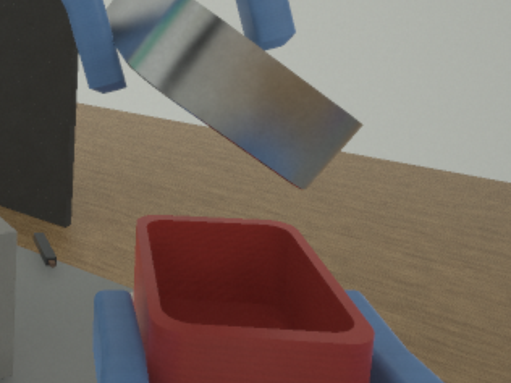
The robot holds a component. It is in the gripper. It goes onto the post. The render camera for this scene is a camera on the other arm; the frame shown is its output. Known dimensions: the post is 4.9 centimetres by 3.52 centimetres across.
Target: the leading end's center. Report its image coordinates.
(187, 93)
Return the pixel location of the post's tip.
(234, 265)
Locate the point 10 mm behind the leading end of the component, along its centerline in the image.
(218, 54)
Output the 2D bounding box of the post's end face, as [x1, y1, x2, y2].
[135, 213, 386, 346]
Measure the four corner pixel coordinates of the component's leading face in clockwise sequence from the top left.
(93, 15), (221, 106), (319, 204), (132, 73)
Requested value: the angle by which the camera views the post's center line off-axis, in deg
65
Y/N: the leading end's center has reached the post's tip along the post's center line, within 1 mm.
no
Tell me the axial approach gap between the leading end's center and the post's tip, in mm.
30.8
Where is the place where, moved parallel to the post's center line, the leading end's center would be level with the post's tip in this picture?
(179, 233)
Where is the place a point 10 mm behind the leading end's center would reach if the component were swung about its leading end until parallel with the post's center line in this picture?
(189, 45)
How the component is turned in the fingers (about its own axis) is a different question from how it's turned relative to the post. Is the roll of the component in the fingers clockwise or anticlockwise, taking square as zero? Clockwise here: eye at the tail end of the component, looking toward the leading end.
anticlockwise
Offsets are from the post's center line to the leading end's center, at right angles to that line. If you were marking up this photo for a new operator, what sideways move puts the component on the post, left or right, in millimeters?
Right, 11.0 mm
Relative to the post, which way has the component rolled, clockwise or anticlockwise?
anticlockwise
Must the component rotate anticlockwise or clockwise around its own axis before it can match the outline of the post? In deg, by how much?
9° clockwise
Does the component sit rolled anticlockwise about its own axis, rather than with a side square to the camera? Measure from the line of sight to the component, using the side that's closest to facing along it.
yes
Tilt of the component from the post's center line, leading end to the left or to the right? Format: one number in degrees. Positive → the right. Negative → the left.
-34
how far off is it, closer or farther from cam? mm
farther, 12.3 mm
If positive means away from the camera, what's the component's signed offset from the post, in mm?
+12.3 mm
